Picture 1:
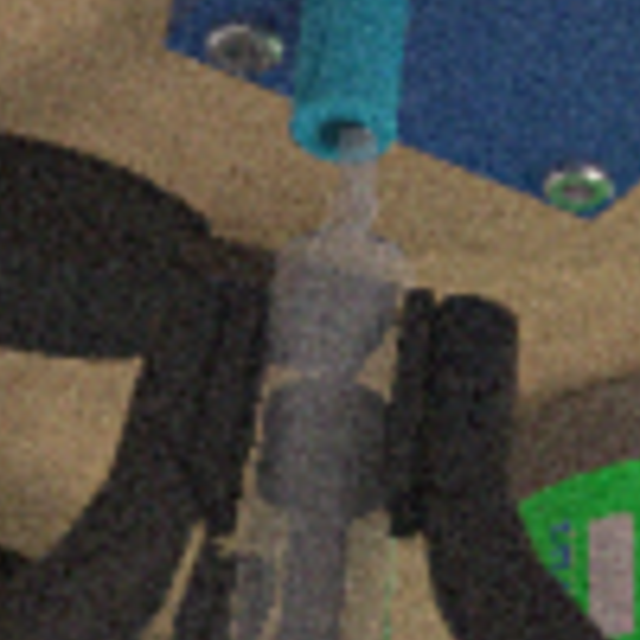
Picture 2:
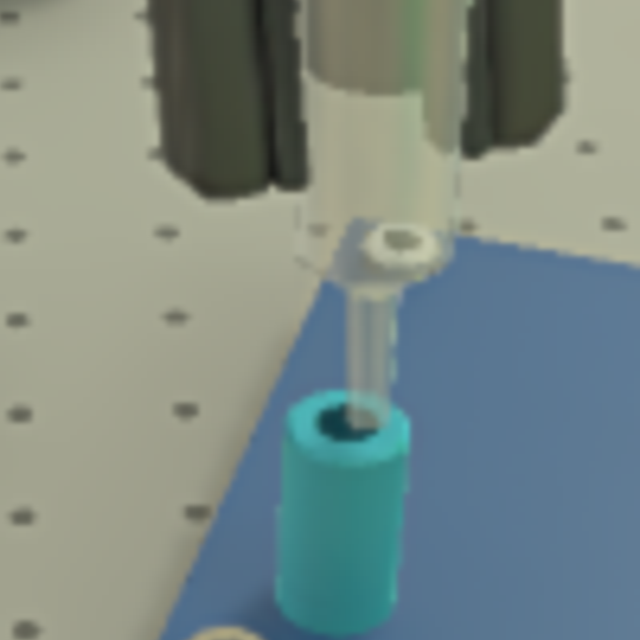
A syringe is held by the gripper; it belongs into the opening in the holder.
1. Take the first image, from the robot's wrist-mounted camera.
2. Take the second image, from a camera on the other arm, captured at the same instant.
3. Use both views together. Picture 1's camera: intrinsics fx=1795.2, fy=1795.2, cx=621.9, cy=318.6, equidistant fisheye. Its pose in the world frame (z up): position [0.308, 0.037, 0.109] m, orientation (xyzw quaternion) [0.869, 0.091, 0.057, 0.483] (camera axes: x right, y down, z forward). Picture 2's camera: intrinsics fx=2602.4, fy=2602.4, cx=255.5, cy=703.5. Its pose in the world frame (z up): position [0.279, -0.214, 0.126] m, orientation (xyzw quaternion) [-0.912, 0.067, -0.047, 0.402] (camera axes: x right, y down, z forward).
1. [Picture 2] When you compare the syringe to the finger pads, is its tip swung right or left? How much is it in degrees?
0°
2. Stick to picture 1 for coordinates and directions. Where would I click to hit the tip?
(359, 138)
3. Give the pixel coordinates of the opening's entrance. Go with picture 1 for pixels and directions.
(341, 134)
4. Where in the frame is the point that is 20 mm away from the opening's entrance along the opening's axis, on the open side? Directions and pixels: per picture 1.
(321, 353)
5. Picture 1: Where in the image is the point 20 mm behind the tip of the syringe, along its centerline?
(336, 348)
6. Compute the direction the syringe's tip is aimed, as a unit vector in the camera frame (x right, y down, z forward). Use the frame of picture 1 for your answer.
[-0.01, -0.81, 0.58]
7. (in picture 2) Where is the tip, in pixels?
(367, 418)
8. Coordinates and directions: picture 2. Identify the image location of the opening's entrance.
(347, 423)
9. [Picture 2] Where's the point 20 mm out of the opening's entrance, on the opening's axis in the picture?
(364, 160)
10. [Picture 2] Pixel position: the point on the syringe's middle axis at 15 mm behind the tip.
(374, 218)
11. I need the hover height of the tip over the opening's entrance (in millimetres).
0.2
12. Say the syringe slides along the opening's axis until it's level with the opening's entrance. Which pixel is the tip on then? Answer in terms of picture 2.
(367, 421)
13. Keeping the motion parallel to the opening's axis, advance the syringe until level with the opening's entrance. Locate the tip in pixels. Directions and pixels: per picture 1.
(359, 136)
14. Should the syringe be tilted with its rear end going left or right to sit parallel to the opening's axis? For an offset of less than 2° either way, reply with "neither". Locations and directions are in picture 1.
neither
